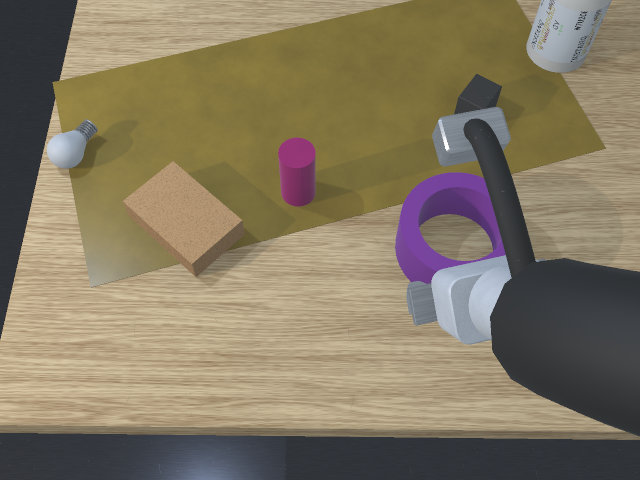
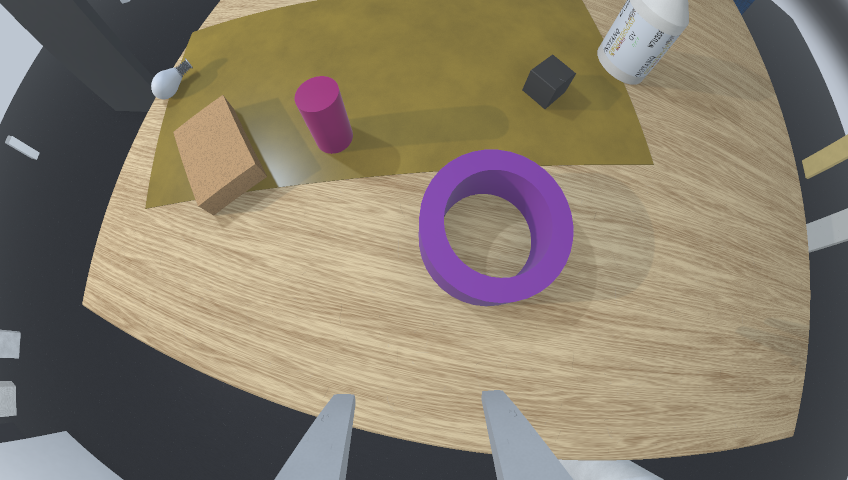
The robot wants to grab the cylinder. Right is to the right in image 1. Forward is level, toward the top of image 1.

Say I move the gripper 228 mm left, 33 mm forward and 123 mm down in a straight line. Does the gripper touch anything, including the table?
No
